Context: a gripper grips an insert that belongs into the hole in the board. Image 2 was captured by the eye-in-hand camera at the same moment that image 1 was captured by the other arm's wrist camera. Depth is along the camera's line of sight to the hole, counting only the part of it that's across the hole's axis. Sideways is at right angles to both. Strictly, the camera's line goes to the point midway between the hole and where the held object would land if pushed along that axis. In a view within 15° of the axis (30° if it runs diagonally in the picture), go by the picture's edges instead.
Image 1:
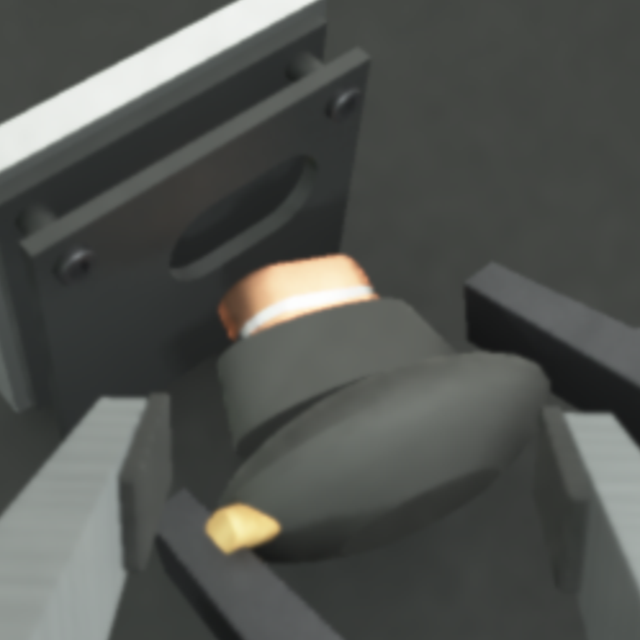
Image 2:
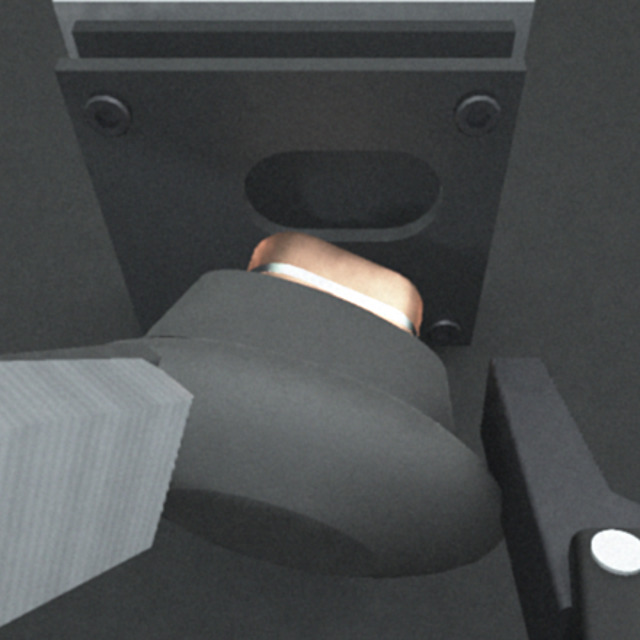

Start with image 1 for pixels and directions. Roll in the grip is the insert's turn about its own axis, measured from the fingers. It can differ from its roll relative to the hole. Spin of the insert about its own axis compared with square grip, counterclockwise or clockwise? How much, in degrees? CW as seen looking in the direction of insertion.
clockwise, 22.0 degrees
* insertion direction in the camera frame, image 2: [0.00, -0.80, 0.60]
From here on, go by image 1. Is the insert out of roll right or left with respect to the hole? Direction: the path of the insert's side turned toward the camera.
right
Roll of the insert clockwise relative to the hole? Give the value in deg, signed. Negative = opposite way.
+22.6
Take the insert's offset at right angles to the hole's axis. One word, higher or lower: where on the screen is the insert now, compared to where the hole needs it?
lower
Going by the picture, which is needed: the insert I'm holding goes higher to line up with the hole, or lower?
higher
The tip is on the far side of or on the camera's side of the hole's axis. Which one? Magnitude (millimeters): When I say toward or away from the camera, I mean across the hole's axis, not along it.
far side, 5.1 mm
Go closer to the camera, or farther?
Closer.
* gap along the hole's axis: 10.6 mm
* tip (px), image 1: [287, 285]
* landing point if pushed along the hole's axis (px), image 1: [243, 242]
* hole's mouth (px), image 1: [245, 217]
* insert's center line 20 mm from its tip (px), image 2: [307, 395]
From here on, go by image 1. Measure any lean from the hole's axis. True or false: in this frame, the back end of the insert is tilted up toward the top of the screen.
False
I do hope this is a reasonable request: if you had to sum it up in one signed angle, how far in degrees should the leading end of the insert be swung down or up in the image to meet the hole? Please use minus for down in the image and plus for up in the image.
-13.4°
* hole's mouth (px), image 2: [342, 198]
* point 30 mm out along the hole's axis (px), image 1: [381, 348]
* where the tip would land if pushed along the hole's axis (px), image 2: [341, 229]
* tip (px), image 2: [340, 279]
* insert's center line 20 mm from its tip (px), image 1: [352, 394]
